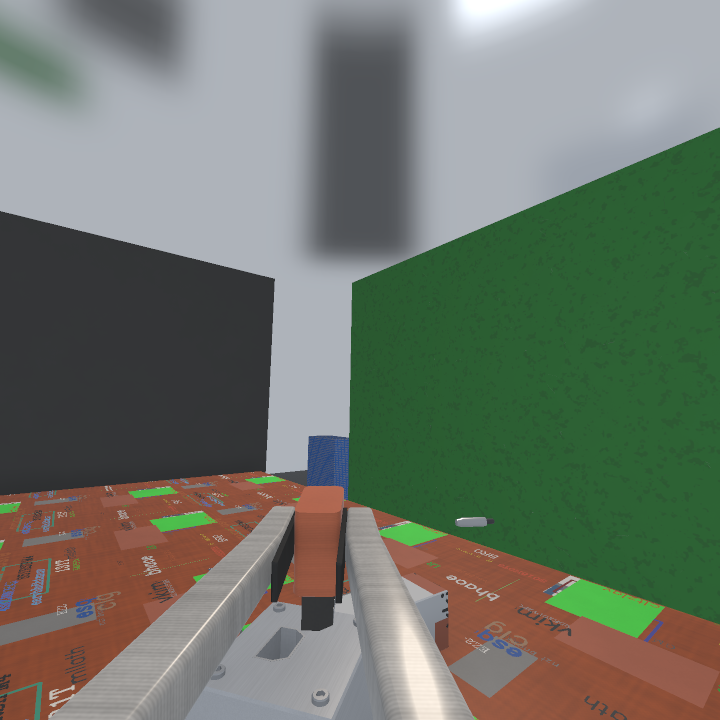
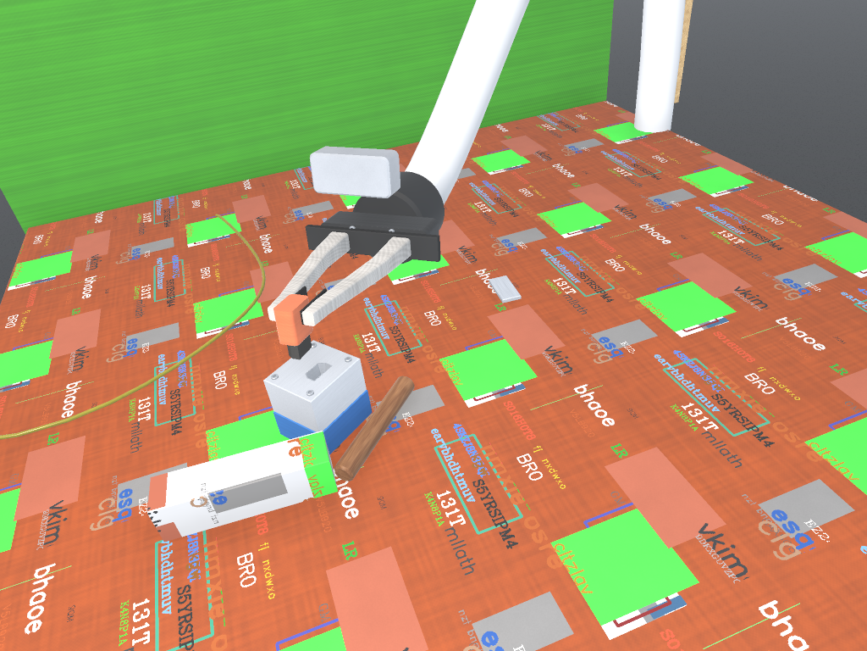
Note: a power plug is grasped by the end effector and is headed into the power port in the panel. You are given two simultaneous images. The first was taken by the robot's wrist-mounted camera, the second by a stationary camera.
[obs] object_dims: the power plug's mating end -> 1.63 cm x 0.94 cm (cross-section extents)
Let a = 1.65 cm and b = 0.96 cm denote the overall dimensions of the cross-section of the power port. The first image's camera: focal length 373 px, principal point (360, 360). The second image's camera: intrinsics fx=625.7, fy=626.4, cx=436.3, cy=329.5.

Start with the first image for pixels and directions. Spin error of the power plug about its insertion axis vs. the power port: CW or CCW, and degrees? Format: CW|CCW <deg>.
CCW 16

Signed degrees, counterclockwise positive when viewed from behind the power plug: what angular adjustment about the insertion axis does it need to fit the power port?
-16

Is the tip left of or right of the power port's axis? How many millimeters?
right, 11.7 mm

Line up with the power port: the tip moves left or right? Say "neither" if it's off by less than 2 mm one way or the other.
left

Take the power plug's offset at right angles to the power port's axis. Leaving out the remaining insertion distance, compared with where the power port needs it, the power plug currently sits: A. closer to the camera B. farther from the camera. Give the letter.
A

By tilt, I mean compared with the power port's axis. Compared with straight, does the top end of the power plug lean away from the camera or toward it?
toward
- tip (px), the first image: (319, 612)
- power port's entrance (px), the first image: (282, 643)
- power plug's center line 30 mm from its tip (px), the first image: (320, 519)
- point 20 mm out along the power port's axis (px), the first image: (285, 578)
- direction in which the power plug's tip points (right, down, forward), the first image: [-0.01, 1.00, 0.00]
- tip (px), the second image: (299, 352)
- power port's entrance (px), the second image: (317, 370)
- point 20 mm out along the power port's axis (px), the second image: (311, 347)
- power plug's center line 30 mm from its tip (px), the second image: (292, 312)
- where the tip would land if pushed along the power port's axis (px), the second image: (303, 365)
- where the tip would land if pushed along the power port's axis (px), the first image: (318, 650)

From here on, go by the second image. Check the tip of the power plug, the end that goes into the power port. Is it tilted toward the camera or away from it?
Toward the camera
